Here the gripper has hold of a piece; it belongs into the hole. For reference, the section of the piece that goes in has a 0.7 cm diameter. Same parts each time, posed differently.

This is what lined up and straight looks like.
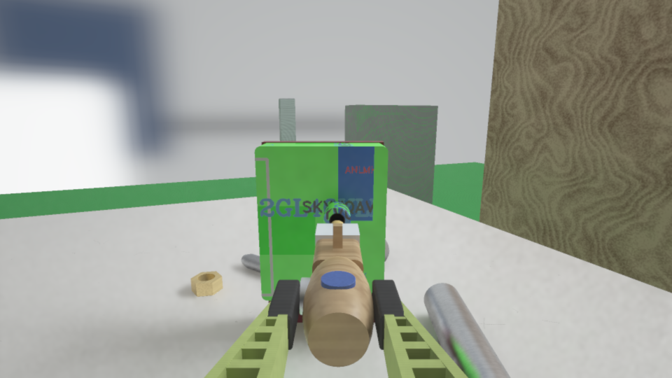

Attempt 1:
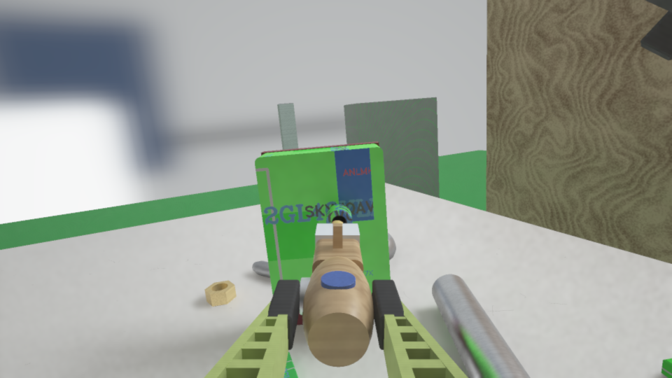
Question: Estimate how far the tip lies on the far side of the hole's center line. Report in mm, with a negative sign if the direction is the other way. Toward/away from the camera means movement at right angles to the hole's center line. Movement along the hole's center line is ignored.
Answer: -2.8
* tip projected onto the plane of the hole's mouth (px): (337, 217)
